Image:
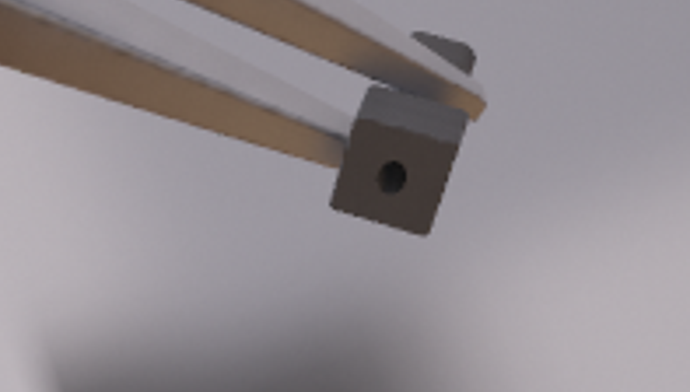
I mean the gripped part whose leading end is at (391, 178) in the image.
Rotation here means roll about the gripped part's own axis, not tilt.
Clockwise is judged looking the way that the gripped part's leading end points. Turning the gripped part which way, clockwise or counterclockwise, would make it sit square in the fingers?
Counterclockwise
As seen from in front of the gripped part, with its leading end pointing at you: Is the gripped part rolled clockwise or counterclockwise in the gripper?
Counterclockwise
